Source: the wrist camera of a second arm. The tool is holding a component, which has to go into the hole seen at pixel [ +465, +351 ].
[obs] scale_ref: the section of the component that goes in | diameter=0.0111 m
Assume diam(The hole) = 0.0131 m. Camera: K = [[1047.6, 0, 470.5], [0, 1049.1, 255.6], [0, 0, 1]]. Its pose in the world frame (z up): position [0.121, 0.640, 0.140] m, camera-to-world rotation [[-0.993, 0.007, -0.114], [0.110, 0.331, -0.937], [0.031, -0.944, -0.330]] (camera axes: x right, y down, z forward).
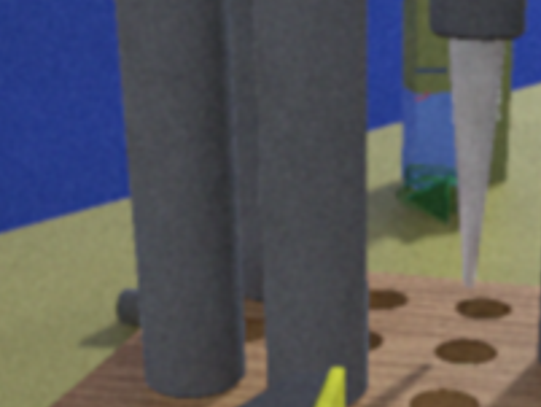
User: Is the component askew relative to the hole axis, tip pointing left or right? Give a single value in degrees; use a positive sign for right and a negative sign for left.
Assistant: 0
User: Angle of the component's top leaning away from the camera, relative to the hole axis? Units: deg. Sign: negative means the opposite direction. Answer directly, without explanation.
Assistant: 0
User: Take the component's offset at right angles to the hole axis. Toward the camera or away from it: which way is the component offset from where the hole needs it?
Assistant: Away
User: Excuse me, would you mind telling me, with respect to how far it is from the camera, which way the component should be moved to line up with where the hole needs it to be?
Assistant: Nearer the camera
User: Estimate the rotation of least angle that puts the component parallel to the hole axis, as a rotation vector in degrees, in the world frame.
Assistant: [0, 0, 0]
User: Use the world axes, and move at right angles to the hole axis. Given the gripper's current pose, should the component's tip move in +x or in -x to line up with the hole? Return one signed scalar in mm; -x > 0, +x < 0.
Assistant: -1.4
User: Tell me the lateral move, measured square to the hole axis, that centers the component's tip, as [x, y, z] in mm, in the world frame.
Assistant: [1.4, 9.4, 0.0]
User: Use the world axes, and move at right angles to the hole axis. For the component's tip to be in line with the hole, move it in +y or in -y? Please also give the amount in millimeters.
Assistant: 9.4 mm +y
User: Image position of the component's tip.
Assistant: (469, 285)
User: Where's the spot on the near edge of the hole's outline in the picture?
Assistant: (465, 365)
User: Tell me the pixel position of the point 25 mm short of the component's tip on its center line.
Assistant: (473, 169)
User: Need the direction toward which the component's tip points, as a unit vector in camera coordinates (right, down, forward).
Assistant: [-0.03, 0.94, 0.33]
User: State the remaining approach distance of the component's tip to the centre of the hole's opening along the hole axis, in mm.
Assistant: 10.7 mm
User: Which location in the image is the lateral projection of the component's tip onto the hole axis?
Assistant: (467, 302)
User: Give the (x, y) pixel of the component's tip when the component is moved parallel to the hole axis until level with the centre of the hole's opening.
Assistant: (467, 333)
